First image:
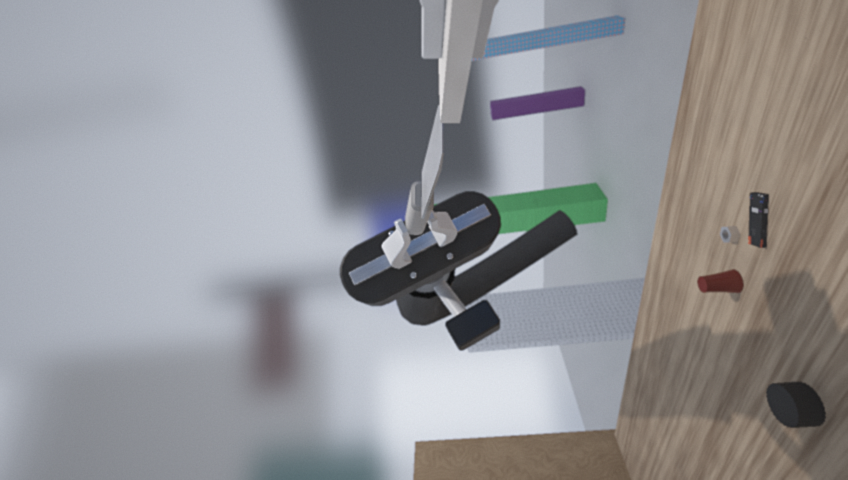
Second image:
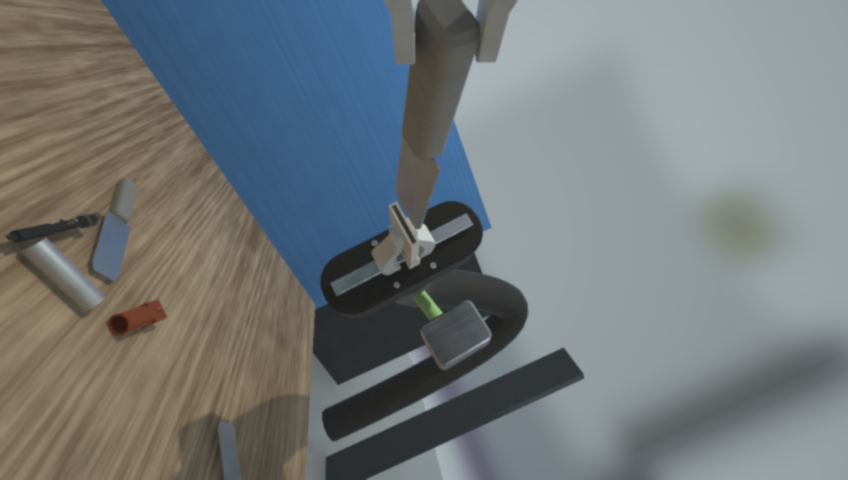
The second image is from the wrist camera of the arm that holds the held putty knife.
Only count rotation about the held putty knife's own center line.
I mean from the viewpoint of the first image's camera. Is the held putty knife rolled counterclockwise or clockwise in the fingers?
clockwise

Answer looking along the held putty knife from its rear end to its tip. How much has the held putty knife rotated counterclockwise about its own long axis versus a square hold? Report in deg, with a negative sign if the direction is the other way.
28

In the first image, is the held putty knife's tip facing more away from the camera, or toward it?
toward
